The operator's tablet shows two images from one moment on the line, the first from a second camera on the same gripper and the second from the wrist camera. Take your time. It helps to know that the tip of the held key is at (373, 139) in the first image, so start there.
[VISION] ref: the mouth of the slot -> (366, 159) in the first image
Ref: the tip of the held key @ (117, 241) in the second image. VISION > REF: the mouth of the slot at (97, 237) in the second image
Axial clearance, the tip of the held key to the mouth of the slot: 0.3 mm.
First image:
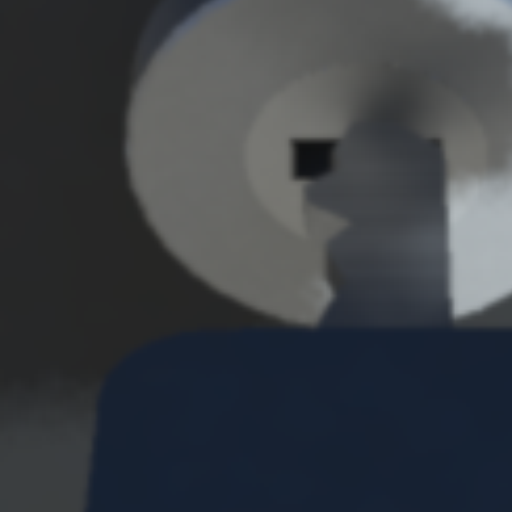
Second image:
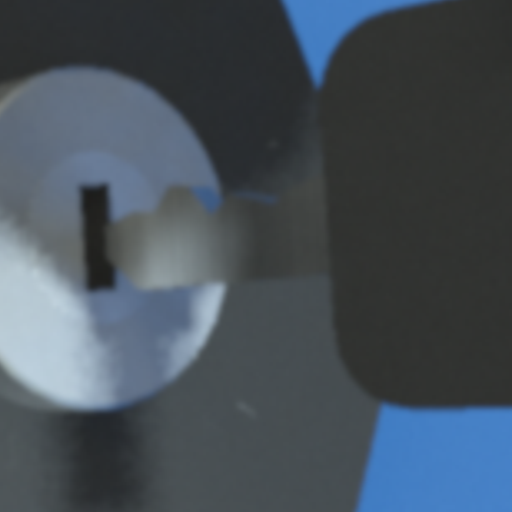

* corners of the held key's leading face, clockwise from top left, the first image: (352, 121), (394, 120), (394, 157), (352, 157)
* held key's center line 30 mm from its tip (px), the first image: (376, 467)
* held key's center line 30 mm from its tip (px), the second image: (462, 203)
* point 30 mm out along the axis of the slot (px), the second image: (405, 197)
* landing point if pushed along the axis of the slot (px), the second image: (114, 241)
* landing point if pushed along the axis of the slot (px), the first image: (373, 136)

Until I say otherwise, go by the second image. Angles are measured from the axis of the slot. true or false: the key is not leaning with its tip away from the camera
true

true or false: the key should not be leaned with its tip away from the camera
false

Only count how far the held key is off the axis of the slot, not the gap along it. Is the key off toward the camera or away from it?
away

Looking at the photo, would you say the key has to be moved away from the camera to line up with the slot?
No

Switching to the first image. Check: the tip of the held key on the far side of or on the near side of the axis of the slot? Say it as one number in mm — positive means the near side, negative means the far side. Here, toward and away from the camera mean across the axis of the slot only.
1.7
